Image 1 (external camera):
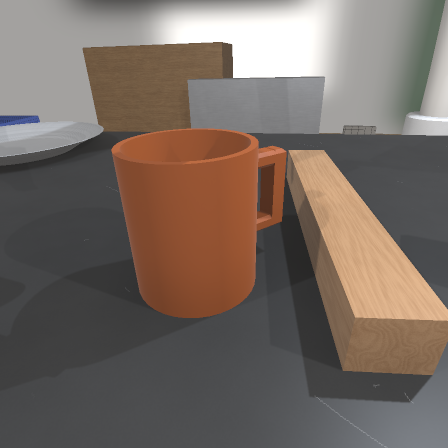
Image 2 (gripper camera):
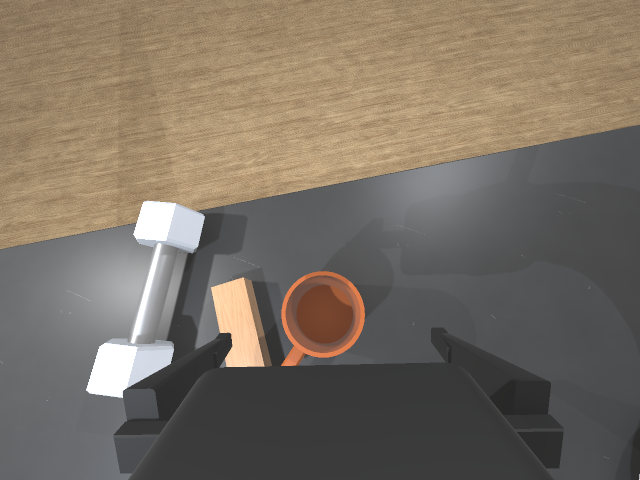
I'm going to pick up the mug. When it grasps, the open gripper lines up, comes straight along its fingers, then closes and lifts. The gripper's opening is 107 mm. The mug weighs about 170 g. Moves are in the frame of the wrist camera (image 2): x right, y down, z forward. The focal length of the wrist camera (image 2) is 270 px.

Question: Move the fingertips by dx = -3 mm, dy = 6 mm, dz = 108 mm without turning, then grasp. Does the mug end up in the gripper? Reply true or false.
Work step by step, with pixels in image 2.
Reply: Open fingertips: [266, 303] and [380, 300]
Their height above the table: 53 mm
Way in: clear.
The fingers overlap it by 31 mm from their tips.
Width at the pads: 68 mm
Once gripped, the pads press on it head-on.
Weight: about 170 g
Center of mass: [320, 318]
The pads can hold that.
Answer: true

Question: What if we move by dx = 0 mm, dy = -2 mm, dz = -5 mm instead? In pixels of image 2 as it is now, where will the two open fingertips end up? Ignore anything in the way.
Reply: [229, 338] and [434, 333]

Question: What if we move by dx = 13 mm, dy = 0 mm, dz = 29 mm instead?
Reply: [266, 323] and [432, 319]
